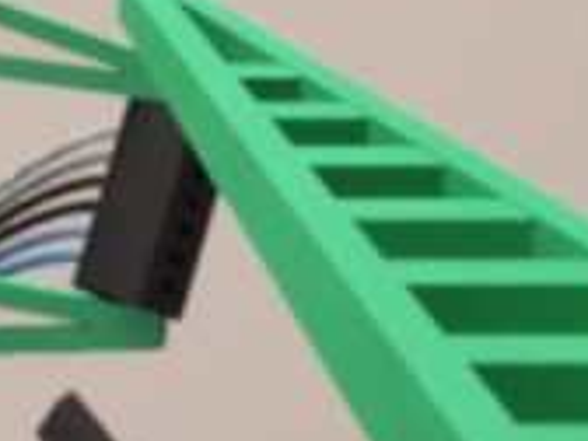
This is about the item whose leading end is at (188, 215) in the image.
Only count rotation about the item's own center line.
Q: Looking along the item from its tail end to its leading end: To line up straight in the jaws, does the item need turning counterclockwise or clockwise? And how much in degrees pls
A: Clockwise, 12.7°

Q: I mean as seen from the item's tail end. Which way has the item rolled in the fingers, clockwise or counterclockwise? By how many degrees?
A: Counterclockwise, 12.7°
